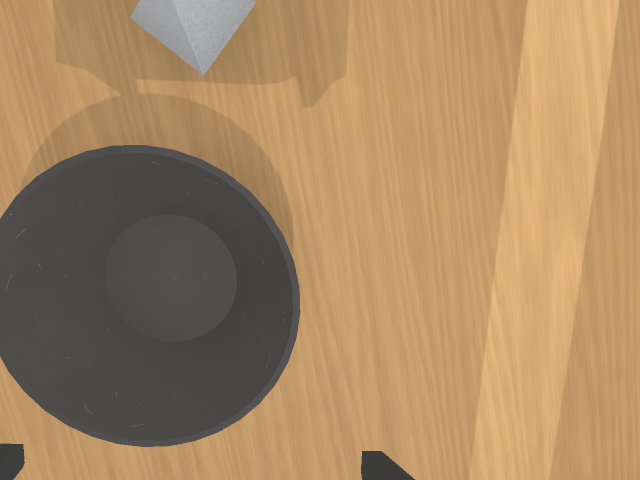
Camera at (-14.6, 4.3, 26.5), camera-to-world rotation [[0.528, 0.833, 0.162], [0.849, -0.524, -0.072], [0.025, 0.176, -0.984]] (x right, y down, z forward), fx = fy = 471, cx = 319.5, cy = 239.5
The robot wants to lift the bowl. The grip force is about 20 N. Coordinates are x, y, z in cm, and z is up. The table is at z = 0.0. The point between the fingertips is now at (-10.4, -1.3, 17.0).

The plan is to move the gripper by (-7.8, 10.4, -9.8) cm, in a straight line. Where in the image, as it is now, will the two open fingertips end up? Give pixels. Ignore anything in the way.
(267, 3) and (460, 13)

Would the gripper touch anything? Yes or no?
No

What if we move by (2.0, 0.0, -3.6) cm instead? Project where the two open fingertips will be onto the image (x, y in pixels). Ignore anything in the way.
(136, 429) and (381, 434)

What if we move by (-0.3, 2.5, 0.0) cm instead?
(108, 384) and (451, 392)

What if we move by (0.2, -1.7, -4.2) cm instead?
(66, 401) and (304, 406)
